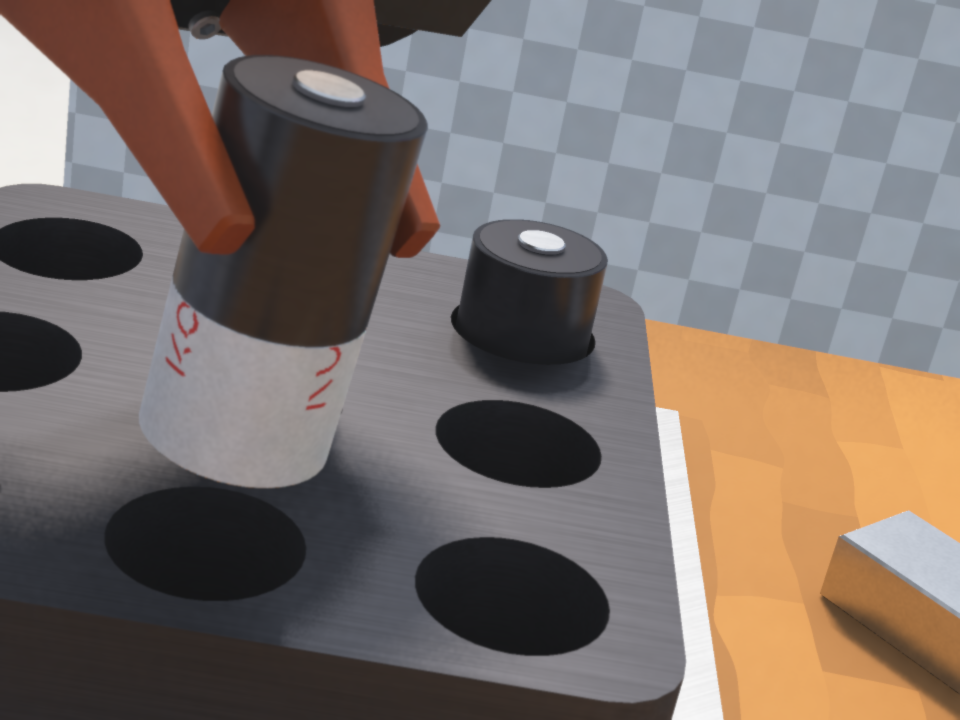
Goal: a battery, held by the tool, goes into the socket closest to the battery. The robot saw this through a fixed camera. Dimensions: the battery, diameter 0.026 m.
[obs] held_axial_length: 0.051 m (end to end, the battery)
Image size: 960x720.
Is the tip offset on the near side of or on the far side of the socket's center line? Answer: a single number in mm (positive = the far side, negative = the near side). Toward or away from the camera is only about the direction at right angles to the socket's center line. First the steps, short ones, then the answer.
Tip at [233, 435], socket at [206, 540]
Gap along the axis ≈ 19.3 mm
Pushed straight in, it lands at [219, 552]
Its miss has a component of 10.4 px to the near side
Scale that way ≈ 4.02 px/mm
Offset = 10.4 / 4.02 = 2.6 mm
So: -2.6
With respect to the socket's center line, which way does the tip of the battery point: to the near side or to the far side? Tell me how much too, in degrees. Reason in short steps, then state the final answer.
If it were straight, the battery would be seen about 60° from end-on
It's seen about 60° from end-on
Its top leans 60 - 60 = 0°
So: 0 deg
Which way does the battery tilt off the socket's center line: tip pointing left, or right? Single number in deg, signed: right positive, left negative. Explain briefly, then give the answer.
Tip at [233, 435]
50 mm back along its center line: [327, 94]
If it were straight, that would be at [277, 84]
The difference has a component of 51.1 px right
At about 8.23 px/mm, that's 51.1 / 8.23 = 6.2 mm
Its top leans asin(6.2 / 50) = 7° that way, so its tip points left
So: -7
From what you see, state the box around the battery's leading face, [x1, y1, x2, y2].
[138, 385, 326, 489]
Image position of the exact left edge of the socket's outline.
[105, 530]
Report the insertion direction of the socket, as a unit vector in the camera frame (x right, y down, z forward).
[-0.17, 0.88, 0.44]
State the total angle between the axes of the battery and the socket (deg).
7 deg
